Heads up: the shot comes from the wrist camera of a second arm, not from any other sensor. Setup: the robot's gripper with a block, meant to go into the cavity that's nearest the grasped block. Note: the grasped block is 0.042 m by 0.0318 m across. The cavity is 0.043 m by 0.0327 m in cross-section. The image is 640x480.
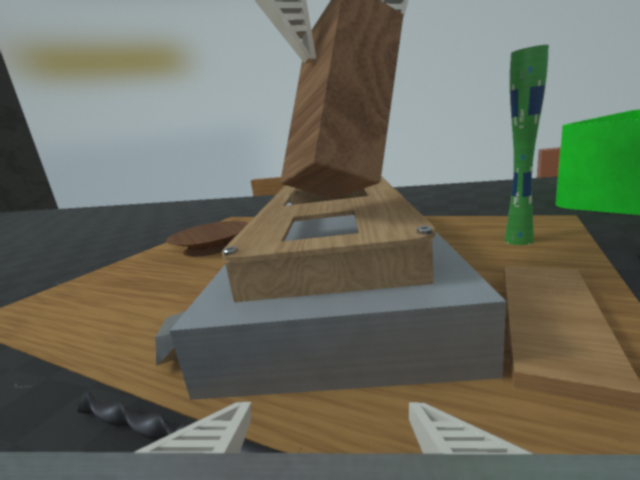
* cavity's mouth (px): (321,223)
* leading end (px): (326,183)
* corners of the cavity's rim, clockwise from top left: (293,216), (354,210), (359,233), (280,241)
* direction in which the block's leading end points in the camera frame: [-0.16, 0.98, -0.13]
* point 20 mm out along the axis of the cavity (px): (316,181)
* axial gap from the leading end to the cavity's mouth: 18.0 mm
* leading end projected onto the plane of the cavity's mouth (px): (330,221)
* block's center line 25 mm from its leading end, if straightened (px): (319,127)
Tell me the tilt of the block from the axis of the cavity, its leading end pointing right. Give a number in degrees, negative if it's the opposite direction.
-16
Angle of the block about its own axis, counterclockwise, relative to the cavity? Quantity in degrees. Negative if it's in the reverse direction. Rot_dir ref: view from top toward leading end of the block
28
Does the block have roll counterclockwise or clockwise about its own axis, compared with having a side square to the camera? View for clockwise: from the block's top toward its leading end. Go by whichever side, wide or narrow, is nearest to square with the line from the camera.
counterclockwise
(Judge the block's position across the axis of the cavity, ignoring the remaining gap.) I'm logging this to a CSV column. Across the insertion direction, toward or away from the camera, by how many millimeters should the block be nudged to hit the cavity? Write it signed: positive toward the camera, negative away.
3.2
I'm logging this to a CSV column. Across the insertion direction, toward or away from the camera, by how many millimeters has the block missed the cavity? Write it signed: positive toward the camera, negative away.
-3.2
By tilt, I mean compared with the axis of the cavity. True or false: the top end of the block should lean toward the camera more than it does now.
True
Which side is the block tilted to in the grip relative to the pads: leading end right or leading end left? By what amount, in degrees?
left, 25°
